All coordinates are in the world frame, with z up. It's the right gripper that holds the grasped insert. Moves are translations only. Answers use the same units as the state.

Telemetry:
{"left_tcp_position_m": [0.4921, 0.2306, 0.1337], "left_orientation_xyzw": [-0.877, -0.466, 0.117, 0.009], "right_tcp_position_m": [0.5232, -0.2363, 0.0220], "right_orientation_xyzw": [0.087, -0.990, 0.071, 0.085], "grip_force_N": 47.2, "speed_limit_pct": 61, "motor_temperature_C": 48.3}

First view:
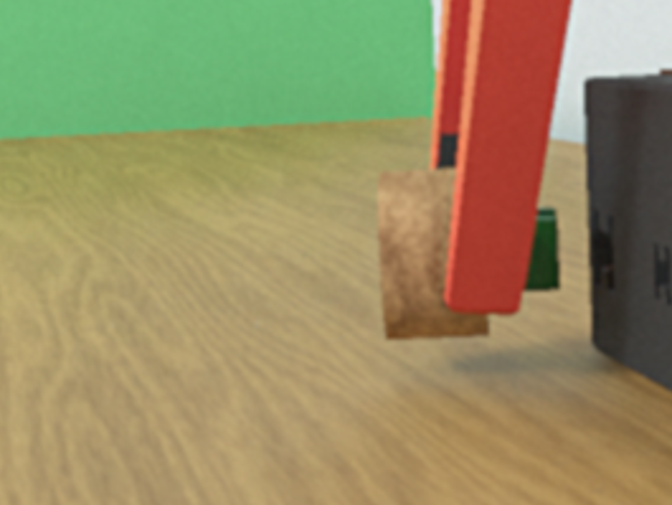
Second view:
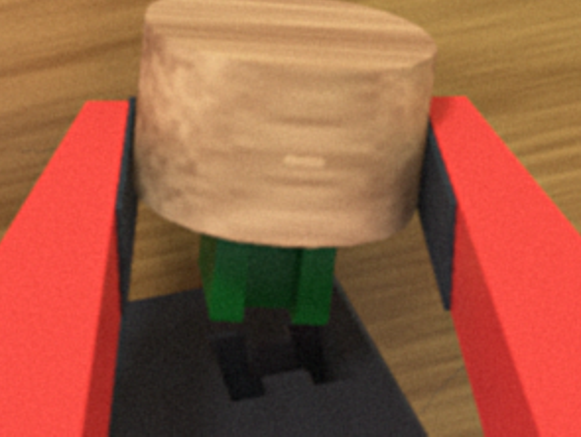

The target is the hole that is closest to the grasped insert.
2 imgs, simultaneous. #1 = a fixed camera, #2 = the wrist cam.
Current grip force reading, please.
47.2 N
